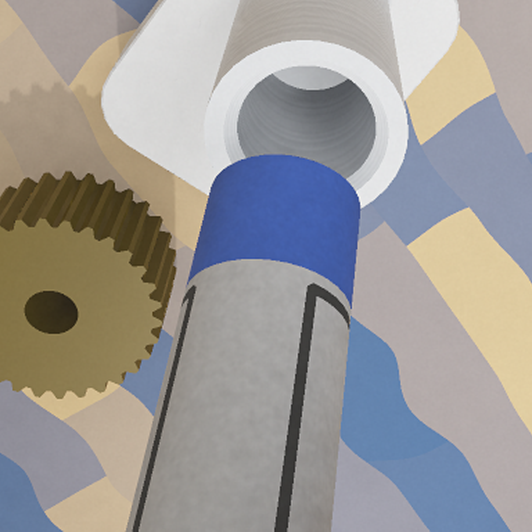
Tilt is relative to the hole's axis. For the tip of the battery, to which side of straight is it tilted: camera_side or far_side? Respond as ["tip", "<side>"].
["tip", "camera_side"]
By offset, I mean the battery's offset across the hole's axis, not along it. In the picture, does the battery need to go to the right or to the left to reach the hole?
It needs to go to the right.
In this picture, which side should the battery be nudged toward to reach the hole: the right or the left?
It should be nudged toward the right.
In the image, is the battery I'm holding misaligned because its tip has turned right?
Yes
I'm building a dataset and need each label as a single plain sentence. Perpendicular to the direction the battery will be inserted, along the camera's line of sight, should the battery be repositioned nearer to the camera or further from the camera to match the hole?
It should be repositioned further from the camera.
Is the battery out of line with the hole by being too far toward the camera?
Yes
